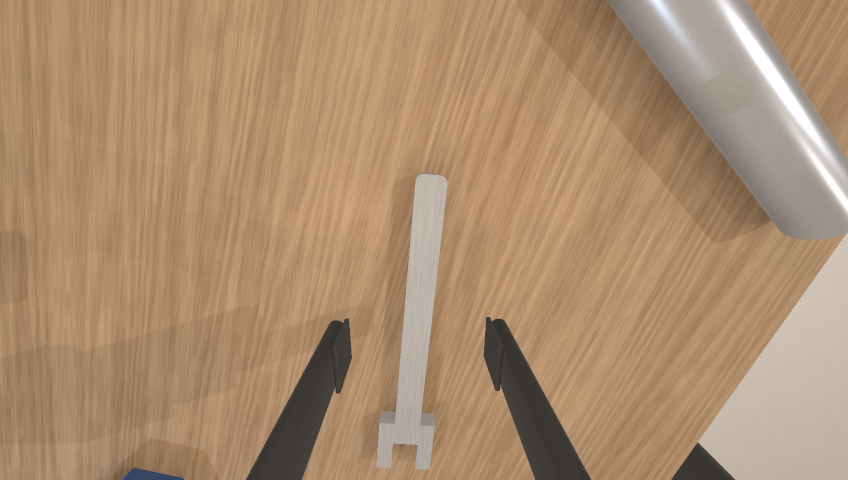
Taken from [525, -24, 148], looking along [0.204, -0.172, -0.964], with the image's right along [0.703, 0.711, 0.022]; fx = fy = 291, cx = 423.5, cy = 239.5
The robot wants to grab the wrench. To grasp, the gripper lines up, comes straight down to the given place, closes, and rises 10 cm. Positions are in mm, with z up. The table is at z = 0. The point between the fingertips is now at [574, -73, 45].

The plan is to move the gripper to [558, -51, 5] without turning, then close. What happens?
It's held firmly, and lifts cleanly.
